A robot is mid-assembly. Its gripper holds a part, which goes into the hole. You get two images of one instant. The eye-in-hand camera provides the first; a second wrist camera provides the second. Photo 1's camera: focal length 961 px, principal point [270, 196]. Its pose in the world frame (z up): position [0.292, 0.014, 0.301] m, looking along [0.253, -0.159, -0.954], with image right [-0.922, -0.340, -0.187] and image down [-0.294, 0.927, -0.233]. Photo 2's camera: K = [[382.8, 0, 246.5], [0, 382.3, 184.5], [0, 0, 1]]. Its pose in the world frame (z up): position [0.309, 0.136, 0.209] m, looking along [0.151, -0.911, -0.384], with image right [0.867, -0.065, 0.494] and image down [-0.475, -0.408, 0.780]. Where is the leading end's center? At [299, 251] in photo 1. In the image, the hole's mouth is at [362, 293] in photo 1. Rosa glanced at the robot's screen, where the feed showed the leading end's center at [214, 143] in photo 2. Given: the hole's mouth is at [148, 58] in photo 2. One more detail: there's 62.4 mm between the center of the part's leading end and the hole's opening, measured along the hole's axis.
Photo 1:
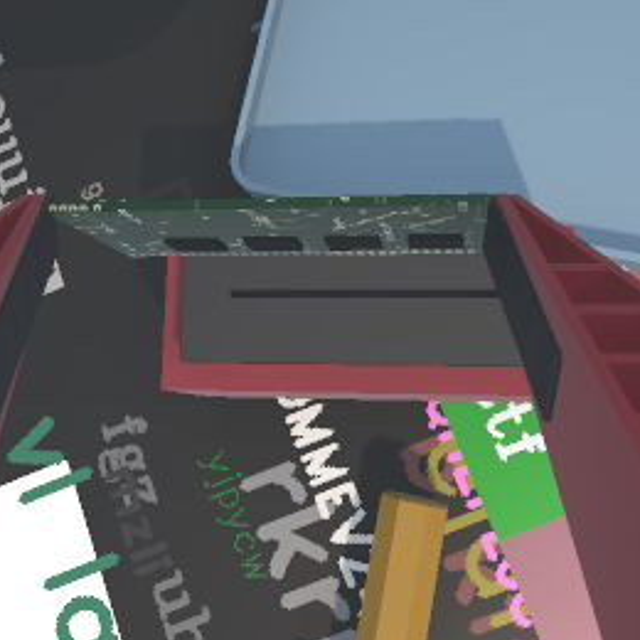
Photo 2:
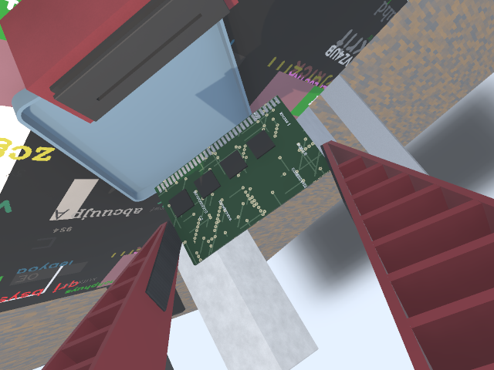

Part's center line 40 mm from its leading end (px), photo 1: [257, 203]
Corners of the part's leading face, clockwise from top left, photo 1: [136, 248], [474, 245], [474, 253], [136, 256]
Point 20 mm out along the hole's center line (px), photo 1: [353, 281]
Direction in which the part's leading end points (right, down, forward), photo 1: [0.19, 0.23, 0.95]
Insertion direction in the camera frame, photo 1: [0.19, 0.23, 0.95]
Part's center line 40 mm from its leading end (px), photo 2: [261, 218]
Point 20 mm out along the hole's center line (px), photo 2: [164, 85]
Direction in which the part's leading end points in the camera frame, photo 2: [-0.49, -0.78, 0.38]
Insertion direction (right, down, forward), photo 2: [-0.49, -0.78, 0.38]
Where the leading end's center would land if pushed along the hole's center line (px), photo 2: [156, 50]
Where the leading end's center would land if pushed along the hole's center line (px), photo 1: [339, 295]
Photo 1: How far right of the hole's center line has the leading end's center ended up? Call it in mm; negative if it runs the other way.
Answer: -5.8
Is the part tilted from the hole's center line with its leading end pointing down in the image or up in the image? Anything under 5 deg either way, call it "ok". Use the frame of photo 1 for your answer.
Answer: ok
